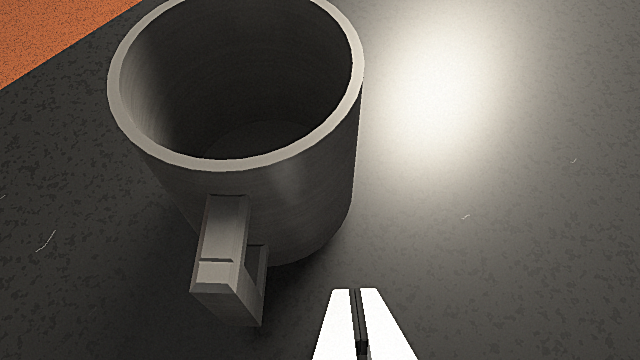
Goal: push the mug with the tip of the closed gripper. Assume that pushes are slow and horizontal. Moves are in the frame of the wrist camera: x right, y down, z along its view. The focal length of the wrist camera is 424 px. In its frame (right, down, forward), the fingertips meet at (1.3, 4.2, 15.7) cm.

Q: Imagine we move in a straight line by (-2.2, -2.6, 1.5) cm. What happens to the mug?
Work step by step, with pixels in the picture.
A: The push goes from (354, 294) to (295, 221).
In the picture, it goes mostly up.
The center of mass is at (257, 159). Projected to the push's height, it's at (263, 182).
The push's line passes through the center of mass.
Pushing up, through the center of mass, slides it with almost no turn.
Answer: It slides along with almost no turn.
